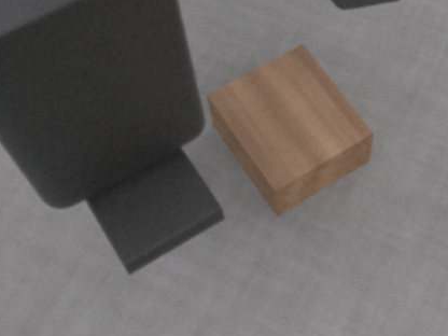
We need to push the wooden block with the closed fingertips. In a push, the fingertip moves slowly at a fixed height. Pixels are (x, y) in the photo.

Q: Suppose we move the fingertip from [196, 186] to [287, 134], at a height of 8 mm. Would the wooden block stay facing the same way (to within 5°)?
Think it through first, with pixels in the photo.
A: In the photo, it goes mostly right.
The center of mass is at [290, 129].
The push's line passes through the center of mass.
Pushing right, through the center of mass, slides it with almost no turn.
Answer: Yes.
